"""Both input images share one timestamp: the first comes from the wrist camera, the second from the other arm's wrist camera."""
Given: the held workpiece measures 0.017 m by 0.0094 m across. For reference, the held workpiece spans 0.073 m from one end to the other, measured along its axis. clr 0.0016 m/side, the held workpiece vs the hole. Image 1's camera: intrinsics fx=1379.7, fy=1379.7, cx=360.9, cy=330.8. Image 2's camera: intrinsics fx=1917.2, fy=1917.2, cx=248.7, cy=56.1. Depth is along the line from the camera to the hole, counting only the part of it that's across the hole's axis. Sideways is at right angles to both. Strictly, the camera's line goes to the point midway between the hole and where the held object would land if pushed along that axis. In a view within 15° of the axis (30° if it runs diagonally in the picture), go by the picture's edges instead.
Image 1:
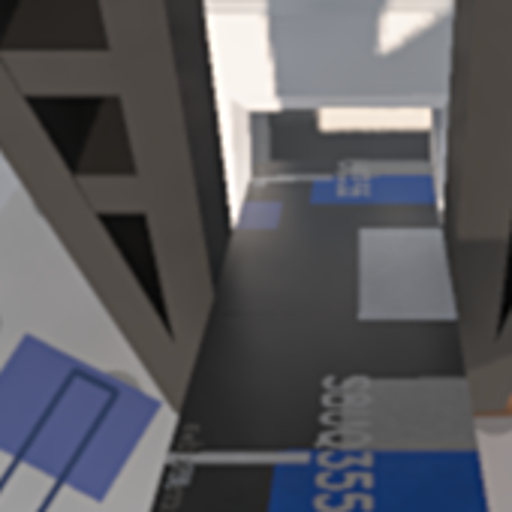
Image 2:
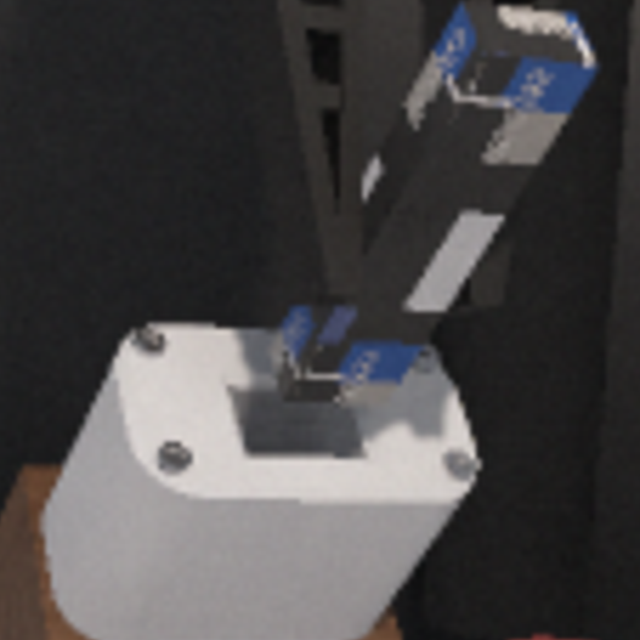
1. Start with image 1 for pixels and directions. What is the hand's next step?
It's lined up and straight, so guide it straight in.
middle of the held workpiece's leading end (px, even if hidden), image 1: [342, 206]
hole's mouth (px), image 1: [345, 171]
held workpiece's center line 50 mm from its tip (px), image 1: [330, 423]
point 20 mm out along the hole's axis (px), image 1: [342, 228]
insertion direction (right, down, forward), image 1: [0.01, -0.37, 0.93]
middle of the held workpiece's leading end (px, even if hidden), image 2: [325, 380]
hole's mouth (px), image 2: [301, 415]
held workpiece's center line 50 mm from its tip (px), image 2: [460, 152]
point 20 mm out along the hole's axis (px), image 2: [349, 334]
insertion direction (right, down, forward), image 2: [-0.33, 0.71, 0.61]
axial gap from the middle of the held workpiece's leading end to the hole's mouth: 9.9 mm
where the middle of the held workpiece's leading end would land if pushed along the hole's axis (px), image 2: [302, 420]
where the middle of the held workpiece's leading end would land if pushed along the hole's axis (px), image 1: [344, 179]
